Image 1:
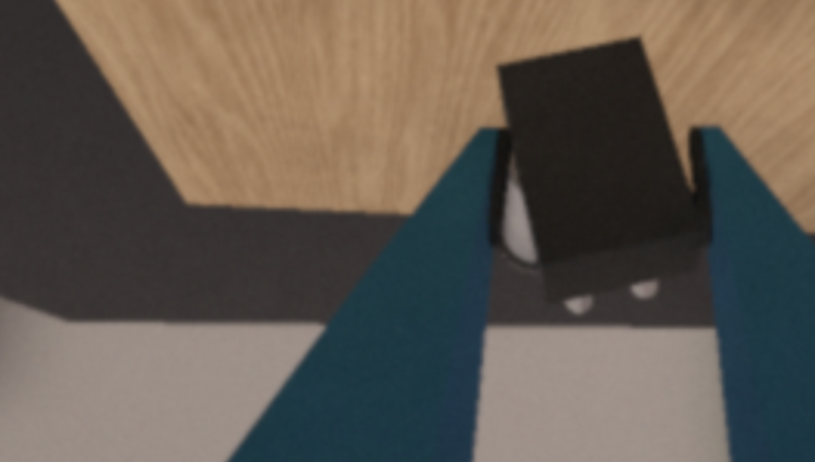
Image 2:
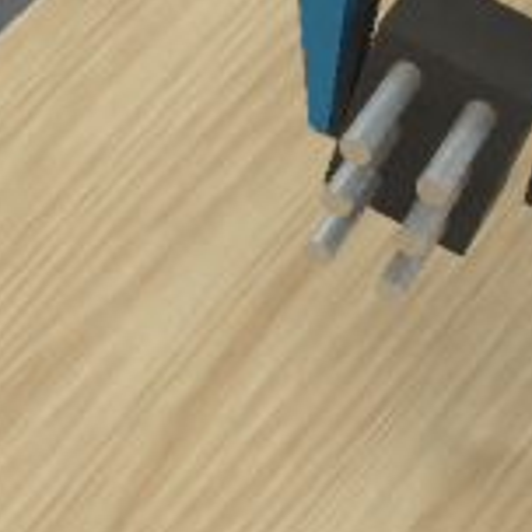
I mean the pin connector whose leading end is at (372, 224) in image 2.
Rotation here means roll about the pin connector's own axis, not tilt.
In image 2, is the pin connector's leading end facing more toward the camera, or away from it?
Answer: toward
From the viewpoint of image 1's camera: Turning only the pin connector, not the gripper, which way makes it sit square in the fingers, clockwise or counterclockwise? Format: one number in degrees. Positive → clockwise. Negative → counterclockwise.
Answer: 13.5
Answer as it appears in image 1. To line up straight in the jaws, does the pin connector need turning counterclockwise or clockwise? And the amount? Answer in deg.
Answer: 13.5° clockwise
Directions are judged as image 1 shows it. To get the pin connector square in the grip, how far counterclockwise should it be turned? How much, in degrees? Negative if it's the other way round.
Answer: -13.5
